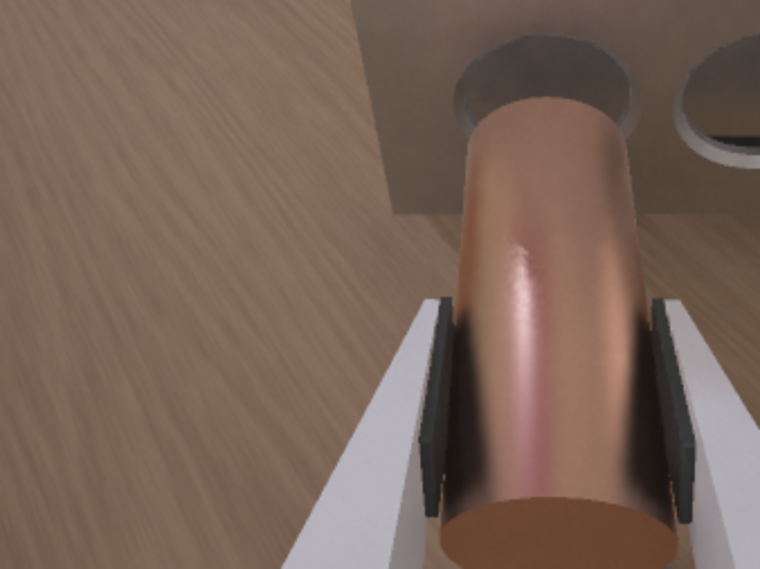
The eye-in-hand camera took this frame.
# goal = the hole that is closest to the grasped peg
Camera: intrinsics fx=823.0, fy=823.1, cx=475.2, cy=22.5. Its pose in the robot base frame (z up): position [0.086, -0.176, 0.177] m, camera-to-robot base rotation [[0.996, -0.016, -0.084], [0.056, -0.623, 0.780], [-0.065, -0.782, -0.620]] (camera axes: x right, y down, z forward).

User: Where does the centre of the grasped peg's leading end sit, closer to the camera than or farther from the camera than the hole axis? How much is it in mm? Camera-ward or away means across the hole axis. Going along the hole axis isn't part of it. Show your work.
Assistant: Leading end at (546, 154), hole at (546, 107)
Gap along the axis ≈ 12.6 mm
Pushed straight in, it lands at (545, 107)
Its miss has a component of 0.3 px farther from the camera
Scale that way ≈ 3.58 px/mm
Offset = 0.3 / 3.58 = 0.1 mm
Answer: 0.1 mm farther

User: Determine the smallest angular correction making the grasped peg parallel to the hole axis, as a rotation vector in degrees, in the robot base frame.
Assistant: [0, 0, 0]

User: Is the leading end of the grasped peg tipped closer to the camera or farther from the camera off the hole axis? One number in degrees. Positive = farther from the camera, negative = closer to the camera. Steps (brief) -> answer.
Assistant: Leading end at (546, 154)
50 mm back along its center line: (553, 419)
If it were straight, that would be at (553, 419)
The difference has a component of 0.0 px farther from the camera
At about 3.42 px/mm, that's 0.0 / 3.42 = 0.0 mm
Its back end leans asin(0.0 / 50) = 0° that way
Answer: 0

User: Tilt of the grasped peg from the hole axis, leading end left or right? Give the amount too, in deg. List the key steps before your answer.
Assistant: Leading end at (546, 154)
50 mm back along its center line: (553, 419)
If it were straight, that would be at (553, 419)
The difference has a component of 0.0 px left
At about 7.11 px/mm, that's 0.0 / 7.11 = 0.0 mm
Its back end leans asin(0.0 / 50) = 0° that way
Answer: 0°

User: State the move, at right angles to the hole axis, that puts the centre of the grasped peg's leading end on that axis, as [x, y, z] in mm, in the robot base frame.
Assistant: [0.4, 0.0, 0.1]

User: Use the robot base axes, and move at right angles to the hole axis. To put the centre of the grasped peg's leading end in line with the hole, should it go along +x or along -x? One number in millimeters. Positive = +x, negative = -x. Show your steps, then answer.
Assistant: Move right ≈ 0.4 mm, along [1.00, 0.01, 0.01]
Move farther from the camera ≈ -0.1 mm, along [0.01, 0.00, -1.00]
x: 0.4 × 1.0 + -0.1 × 0.01 = 0.4 mm
Answer: 0.4
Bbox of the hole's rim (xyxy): [463, 43, 631, 163]
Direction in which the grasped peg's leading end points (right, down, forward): [0.05, -0.62, 0.78]
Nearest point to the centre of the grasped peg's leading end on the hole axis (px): (548, 154)
